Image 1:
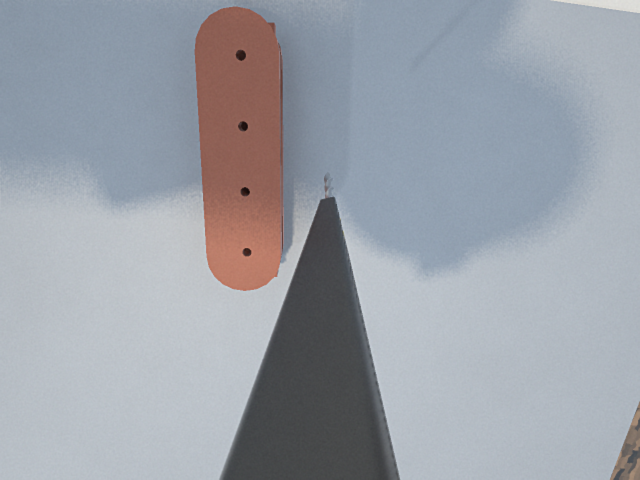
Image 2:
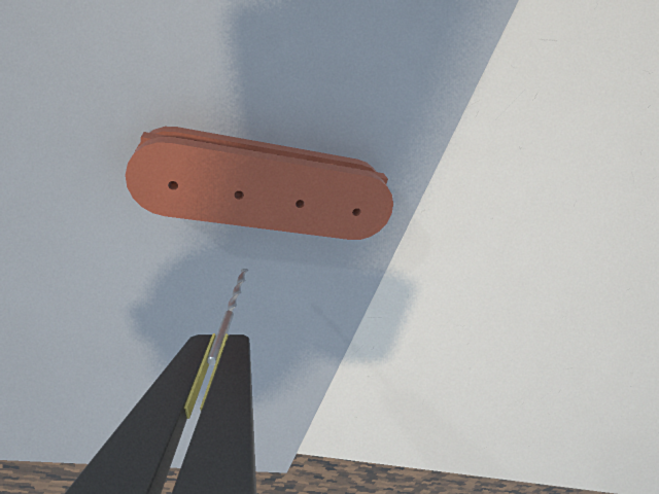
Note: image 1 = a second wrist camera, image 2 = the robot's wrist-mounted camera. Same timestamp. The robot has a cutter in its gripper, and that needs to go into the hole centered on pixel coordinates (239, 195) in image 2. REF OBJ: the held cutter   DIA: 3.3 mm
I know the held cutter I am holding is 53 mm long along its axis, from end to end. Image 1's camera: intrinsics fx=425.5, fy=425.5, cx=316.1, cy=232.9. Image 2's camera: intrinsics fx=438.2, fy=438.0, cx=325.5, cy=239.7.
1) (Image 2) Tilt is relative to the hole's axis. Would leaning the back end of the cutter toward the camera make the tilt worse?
Yes
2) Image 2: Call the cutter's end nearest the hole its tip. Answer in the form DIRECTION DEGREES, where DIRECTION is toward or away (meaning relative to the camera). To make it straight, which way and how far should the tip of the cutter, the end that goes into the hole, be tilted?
toward 2
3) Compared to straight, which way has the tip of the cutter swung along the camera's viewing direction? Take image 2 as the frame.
Away from the camera
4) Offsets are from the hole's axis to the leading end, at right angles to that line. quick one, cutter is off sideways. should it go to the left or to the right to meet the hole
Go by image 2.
to the left
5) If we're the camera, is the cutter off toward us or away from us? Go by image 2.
away from us
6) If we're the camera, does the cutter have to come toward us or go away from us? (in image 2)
toward us
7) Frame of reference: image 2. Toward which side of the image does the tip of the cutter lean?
Right
